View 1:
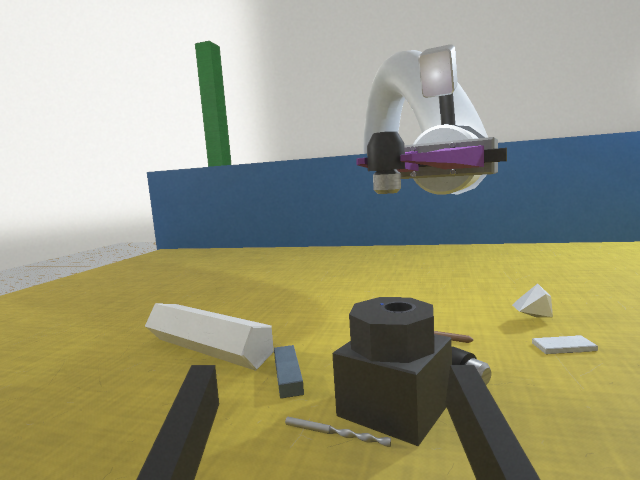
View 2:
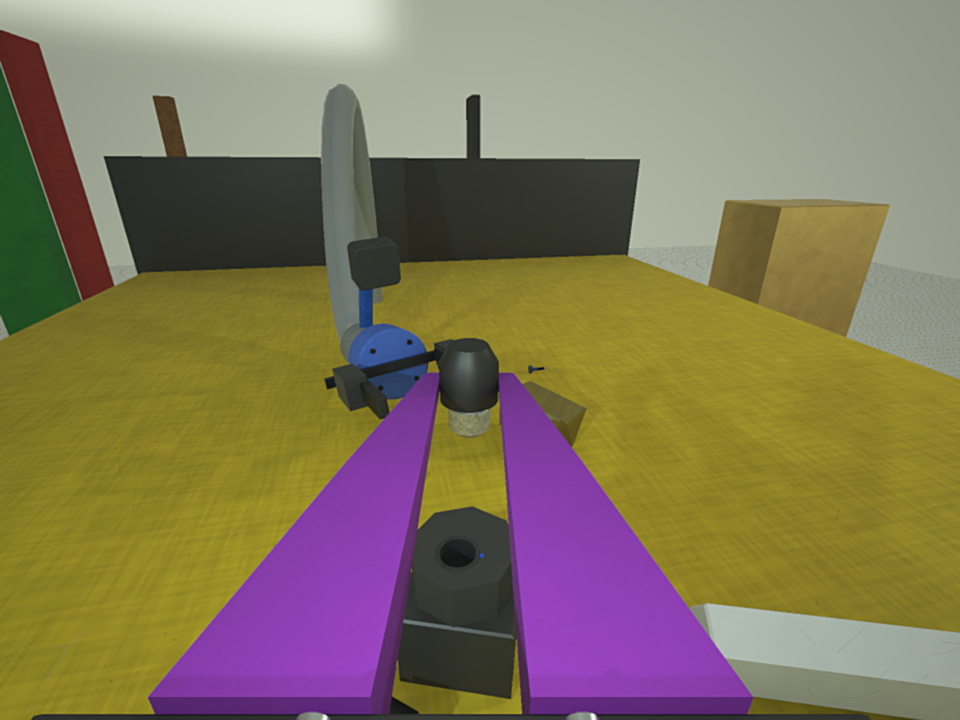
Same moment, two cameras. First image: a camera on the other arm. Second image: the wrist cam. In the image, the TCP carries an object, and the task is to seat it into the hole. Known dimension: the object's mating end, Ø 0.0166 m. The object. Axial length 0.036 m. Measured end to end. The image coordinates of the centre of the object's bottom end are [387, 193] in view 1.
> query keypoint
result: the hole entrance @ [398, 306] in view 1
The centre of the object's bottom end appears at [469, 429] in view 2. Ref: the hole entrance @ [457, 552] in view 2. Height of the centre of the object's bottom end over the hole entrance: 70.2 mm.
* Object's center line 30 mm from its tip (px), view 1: [385, 143]
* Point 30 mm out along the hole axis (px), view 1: [396, 259]
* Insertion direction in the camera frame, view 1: [0.07, 0.99, 0.16]
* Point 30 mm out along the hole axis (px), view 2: [456, 501]
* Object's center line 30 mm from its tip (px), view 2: [468, 360]
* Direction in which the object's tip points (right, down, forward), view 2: [0.00, 0.92, 0.39]
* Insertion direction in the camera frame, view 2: [0.00, 0.92, 0.39]
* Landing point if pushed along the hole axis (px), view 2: [470, 562]
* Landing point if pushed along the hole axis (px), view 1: [391, 303]

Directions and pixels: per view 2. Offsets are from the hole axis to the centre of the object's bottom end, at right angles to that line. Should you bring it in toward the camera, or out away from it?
Out away from it

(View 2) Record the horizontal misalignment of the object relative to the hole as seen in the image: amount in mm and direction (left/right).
5.7 mm right
